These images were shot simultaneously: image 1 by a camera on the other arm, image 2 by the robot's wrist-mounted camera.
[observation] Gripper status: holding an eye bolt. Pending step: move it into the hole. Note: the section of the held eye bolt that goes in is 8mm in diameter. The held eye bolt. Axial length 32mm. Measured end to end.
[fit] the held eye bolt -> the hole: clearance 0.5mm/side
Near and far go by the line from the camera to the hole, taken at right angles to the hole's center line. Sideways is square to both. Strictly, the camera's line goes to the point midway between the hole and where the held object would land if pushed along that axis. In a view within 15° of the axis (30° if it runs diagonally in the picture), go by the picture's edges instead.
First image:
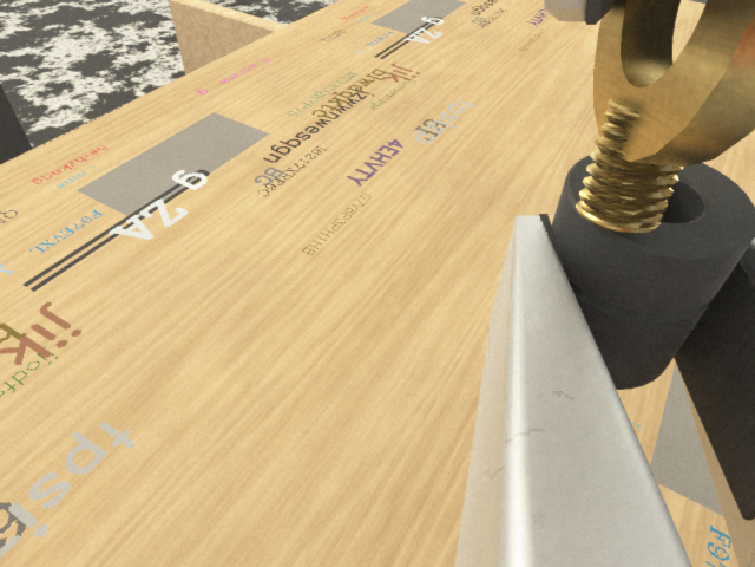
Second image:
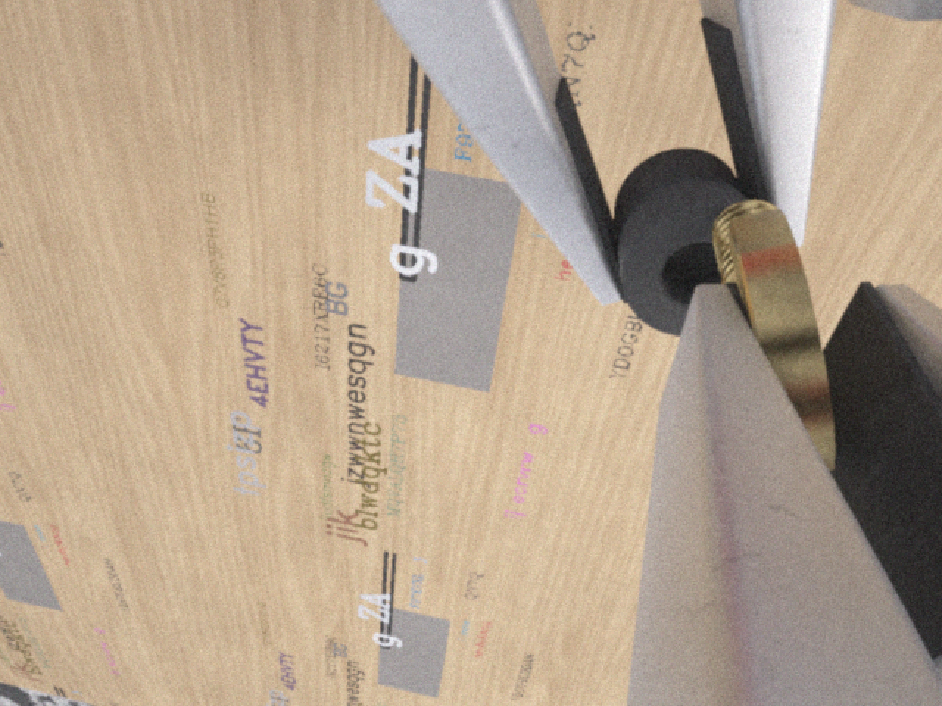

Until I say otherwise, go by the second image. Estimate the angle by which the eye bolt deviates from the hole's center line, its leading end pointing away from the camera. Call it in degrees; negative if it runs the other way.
-14
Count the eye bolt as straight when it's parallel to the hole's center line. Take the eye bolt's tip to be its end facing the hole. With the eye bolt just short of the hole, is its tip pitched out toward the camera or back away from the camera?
Out toward the camera
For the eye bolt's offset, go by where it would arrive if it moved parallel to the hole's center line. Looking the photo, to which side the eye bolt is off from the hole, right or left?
Right
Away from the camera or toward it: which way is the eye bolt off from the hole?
toward
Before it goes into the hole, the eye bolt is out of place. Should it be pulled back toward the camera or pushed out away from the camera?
Pushed out
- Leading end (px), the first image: (615, 217)
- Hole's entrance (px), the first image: (659, 194)
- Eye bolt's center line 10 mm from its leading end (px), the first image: (652, 111)
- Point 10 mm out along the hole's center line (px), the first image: (700, 105)
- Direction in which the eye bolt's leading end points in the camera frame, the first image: [-0.09, 0.85, 0.53]
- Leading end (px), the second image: (745, 225)
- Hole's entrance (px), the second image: (698, 275)
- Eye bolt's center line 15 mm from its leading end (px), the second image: (769, 314)
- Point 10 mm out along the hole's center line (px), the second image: (711, 315)
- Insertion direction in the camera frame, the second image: [0.12, -0.56, 0.82]
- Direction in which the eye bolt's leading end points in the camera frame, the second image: [0.10, -0.76, 0.64]
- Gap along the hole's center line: 1.2 mm
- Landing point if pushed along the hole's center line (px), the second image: (743, 221)
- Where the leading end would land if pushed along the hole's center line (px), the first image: (611, 226)
